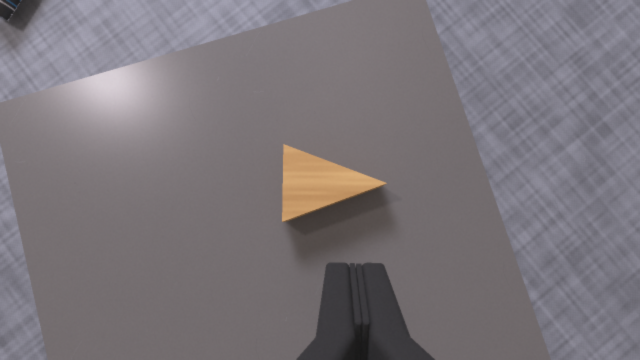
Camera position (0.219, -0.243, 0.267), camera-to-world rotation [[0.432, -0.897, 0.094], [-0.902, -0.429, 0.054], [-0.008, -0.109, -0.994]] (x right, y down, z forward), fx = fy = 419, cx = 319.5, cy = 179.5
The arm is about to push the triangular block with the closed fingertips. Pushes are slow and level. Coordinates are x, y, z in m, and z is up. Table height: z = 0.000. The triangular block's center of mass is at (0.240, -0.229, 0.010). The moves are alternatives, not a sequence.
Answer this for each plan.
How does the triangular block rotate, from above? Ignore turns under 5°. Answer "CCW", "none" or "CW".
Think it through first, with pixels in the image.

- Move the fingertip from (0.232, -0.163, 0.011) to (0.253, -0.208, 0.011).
Center of mass: (317, 184)
Path: (217, 151) to (295, 151)
Looking along the push, its line passes 0.020 m left of the center of mass.
Pushing on the left turns it clockwise.
Answer: CW

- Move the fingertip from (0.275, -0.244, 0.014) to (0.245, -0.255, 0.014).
Center of mass: (317, 184)
Path: (364, 143) to (360, 196)
Looking along the push, its line passes 0.026 m left of the center of mass.
Pushing on the left turns it clockwise.
Answer: CW
